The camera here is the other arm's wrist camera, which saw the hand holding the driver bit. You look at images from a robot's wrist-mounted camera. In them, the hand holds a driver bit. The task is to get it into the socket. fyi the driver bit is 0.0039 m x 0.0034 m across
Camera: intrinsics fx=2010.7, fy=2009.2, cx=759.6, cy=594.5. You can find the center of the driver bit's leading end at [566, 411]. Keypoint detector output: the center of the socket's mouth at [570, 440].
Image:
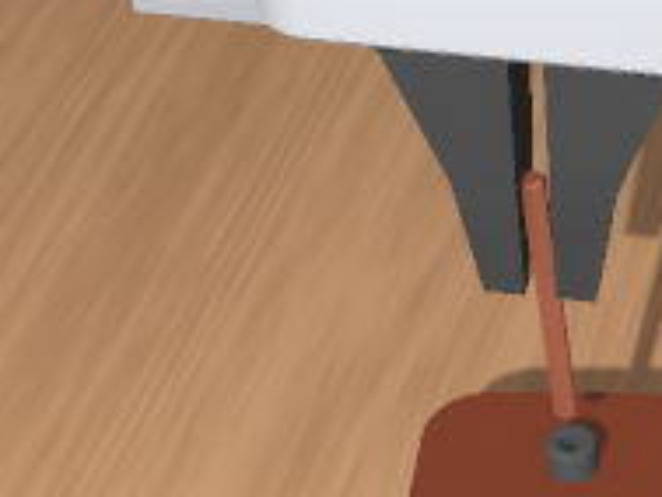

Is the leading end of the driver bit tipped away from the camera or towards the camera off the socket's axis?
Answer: away
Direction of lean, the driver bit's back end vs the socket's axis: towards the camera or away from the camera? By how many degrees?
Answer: towards, 2.9 degrees
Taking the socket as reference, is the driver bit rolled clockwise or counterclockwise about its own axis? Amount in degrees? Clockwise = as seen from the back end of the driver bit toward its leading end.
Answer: Unclear from this view: probably between 20.0 degrees clockwise and 29.0 degrees counterclockwise. I'd look again from closer, or from another side.
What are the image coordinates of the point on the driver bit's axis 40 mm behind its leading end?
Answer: [538, 220]
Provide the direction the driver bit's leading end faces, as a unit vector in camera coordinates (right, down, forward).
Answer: [0.03, 0.62, 0.78]
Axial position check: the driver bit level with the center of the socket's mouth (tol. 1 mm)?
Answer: no
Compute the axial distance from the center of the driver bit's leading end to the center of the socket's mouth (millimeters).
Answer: 6.6 mm
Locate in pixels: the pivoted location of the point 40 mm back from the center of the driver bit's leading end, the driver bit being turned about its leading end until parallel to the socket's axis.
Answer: [539, 210]
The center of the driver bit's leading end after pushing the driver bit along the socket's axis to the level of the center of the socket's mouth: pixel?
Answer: [570, 441]
